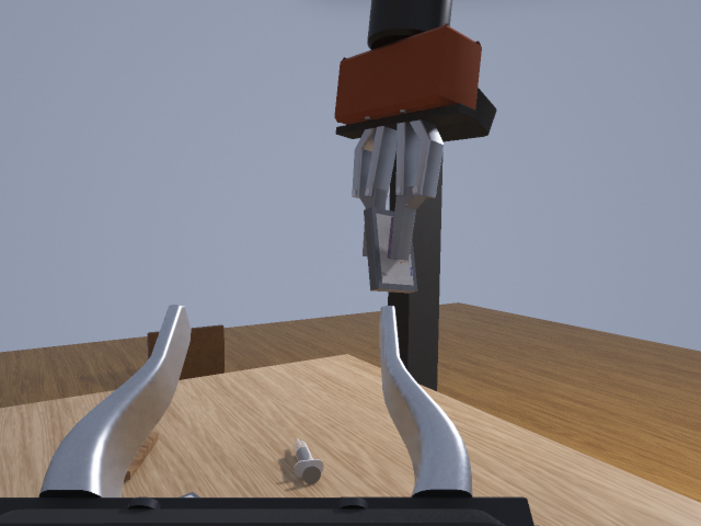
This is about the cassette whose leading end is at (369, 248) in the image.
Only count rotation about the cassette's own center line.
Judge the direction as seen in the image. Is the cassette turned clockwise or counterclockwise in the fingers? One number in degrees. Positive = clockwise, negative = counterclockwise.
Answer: -16
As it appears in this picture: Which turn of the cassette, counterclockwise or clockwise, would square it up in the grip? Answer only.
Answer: Clockwise
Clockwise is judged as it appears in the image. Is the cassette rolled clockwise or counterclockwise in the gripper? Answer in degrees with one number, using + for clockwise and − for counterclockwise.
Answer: -16
